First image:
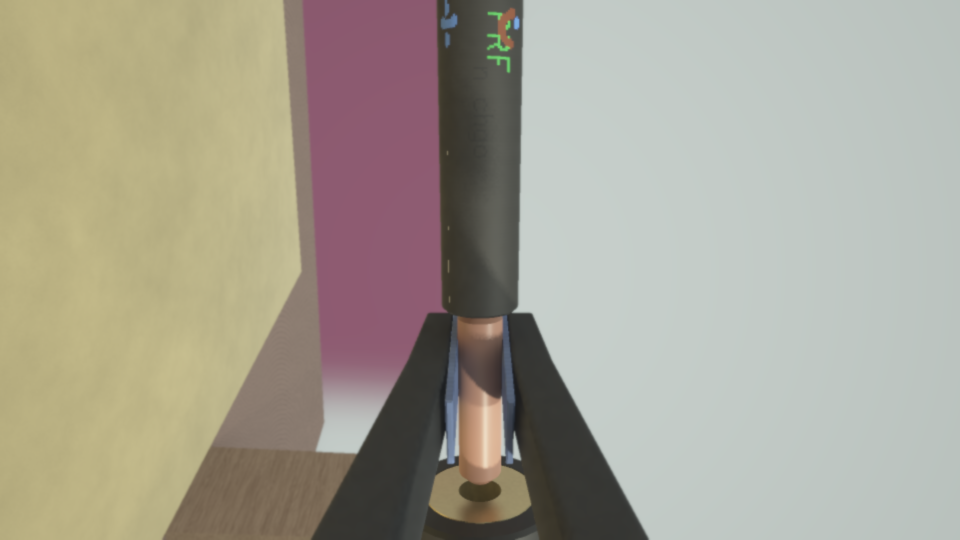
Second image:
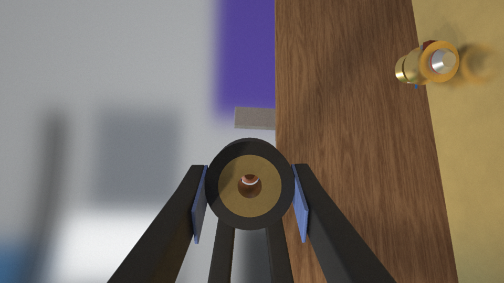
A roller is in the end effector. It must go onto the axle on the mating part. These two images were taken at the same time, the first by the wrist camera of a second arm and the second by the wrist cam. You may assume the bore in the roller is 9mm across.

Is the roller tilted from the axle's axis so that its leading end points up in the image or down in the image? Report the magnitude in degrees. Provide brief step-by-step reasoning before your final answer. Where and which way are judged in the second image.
Leading end at x=249, y=175
20 mm back along its center line: x=249, y=185
If it were straight, that would be at x=249, y=180
The difference has a component of 4.8 px down in the image
At about 2.68 px/mm, that's 4.8 / 2.68 = 1.8 mm
Its tail end leans asin(1.8 / 20) = 5° that way, so its leading end points up in the image
Answer: 5° up
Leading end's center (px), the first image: x=480, y=489
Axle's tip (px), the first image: x=479, y=477
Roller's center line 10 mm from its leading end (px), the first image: x=480, y=533
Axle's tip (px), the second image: x=249, y=174
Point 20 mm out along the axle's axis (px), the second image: x=249, y=179
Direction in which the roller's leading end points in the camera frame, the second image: [-0.01, -0.08, 1.00]
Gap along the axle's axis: 2.9 mm
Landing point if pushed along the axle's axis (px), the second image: x=249, y=174
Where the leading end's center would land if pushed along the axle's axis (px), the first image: x=480, y=477
